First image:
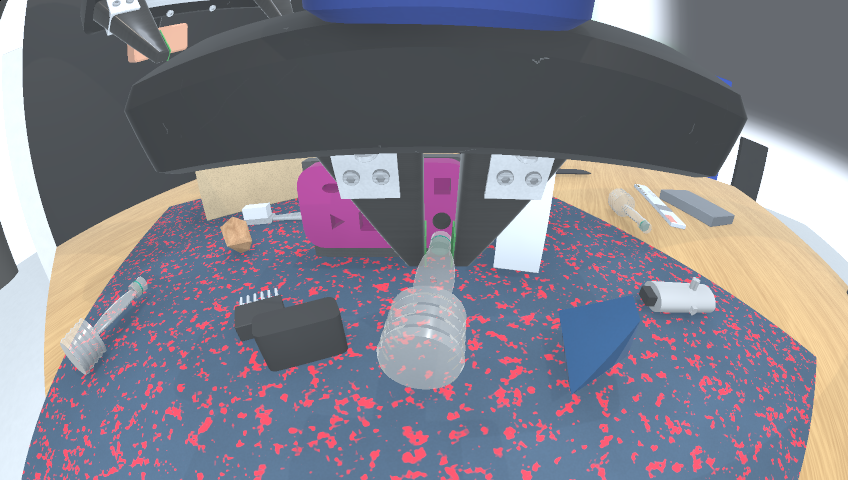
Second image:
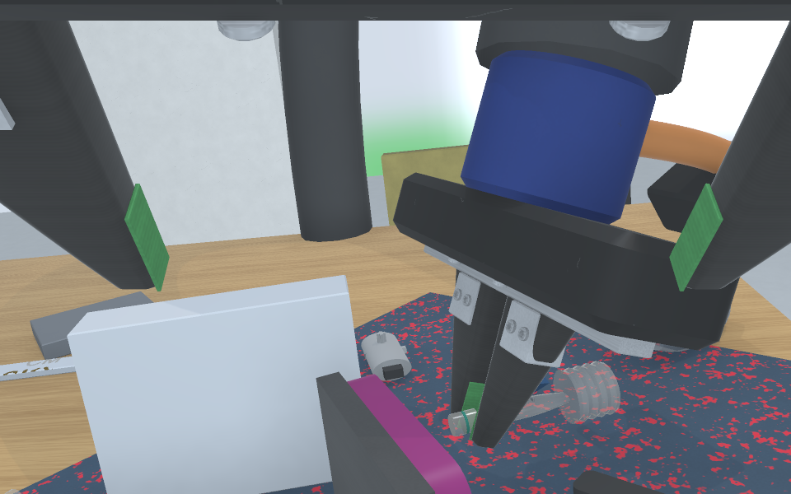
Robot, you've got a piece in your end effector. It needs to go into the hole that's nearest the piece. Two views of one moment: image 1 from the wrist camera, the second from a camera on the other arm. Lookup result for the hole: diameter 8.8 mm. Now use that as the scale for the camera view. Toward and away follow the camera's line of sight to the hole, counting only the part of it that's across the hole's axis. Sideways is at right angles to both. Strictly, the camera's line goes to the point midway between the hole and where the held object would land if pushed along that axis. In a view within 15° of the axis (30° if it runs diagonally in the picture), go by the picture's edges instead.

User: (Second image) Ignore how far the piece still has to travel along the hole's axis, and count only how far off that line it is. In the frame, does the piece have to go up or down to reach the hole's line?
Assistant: It has to go down in the frame.
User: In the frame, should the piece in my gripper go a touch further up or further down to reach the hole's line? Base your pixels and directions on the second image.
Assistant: down
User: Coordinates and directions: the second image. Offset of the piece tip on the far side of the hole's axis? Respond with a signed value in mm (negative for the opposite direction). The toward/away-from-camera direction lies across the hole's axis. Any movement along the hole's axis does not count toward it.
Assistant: -2.4
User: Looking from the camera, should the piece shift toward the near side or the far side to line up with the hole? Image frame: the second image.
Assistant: Far side
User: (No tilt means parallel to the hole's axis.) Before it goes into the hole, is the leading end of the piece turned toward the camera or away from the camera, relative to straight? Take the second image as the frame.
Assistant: away
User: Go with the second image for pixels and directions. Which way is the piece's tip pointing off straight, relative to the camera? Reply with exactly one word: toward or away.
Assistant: away
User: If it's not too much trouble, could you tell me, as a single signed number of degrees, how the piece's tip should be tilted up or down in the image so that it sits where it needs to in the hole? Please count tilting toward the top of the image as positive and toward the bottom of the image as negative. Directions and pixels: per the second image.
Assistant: -3°
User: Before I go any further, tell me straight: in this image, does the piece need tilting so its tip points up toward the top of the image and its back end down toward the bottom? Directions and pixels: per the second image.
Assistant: No
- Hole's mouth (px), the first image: (441, 221)
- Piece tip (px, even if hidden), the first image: (441, 239)
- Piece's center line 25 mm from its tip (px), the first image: (435, 273)
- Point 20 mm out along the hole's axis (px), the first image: (443, 240)
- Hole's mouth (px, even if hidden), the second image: (389, 450)
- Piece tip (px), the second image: (451, 425)
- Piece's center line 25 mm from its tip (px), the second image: (514, 409)
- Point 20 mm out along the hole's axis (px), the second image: (439, 434)
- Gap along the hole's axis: 24.6 mm
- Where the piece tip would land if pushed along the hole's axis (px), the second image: (389, 445)
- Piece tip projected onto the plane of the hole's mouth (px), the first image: (439, 215)
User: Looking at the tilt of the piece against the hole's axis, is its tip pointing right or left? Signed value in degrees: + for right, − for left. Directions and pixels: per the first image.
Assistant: 7
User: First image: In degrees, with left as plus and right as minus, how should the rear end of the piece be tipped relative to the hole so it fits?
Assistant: -7°
